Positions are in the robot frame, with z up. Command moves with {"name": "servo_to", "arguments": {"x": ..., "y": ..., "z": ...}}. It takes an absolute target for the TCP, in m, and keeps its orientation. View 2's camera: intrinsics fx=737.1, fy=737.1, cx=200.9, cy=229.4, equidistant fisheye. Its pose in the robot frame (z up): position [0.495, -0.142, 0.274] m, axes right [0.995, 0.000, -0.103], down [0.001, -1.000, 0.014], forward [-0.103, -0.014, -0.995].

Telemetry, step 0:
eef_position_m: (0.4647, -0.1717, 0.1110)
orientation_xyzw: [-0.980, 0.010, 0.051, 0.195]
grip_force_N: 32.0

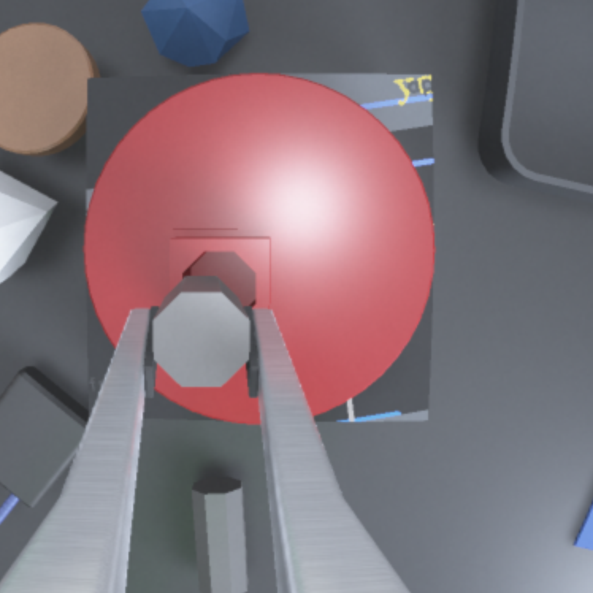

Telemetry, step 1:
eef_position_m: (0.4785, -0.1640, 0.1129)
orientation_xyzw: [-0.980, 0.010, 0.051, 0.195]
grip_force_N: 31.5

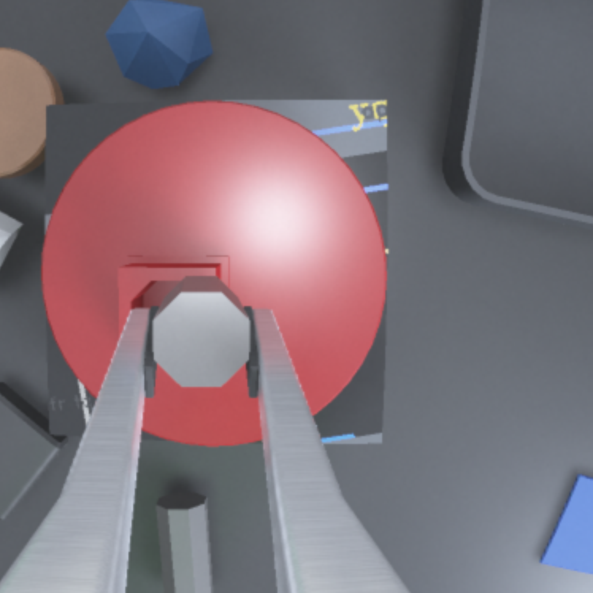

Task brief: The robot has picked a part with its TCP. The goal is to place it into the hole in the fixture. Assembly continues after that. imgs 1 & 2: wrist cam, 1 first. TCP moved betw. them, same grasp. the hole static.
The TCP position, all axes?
(0.4785, -0.1640, 0.1129)

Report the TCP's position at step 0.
(0.4647, -0.1717, 0.1110)

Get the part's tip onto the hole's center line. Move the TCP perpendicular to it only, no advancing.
{"name": "servo_to", "arguments": {"x": 0.4689, "y": -0.1659, "z": 0.1129}}
